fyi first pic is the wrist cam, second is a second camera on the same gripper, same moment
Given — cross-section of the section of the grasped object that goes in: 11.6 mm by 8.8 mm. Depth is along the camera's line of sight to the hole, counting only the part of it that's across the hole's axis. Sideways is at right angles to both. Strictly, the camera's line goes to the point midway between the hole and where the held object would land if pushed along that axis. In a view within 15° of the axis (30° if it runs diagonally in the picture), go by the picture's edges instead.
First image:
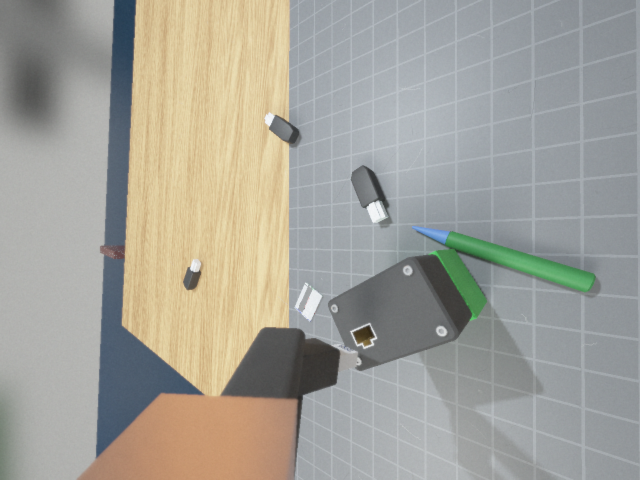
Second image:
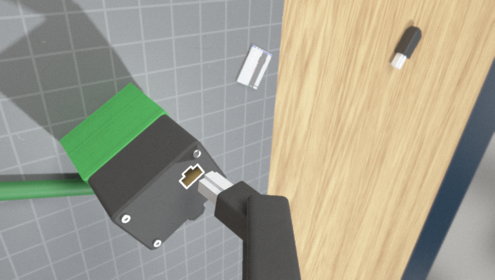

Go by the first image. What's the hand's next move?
Swing the grasped object's rear end 12.4° toward the bottom of the picture and 3.7° nearer to the camera, pivoting on its tip. Twist it 33.3° anticlockwise, as seen from its rear end. Shift the grasped object 4.1 mm toward the top of the picture and 3.7 mm nearer to the camera. Then push it straight in.
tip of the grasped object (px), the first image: (347, 354)
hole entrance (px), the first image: (363, 334)
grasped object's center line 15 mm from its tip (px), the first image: (324, 359)
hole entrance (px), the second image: (192, 176)
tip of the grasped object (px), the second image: (206, 181)
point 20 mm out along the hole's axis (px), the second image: (212, 196)
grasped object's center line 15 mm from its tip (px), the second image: (228, 197)
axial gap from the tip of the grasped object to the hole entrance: 14.4 mm
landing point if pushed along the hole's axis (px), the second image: (192, 167)
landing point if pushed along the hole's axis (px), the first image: (362, 345)

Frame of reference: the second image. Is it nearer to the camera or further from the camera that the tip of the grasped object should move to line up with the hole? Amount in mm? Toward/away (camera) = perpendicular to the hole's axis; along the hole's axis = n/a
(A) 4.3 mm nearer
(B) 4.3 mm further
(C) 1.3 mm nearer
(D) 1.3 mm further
B
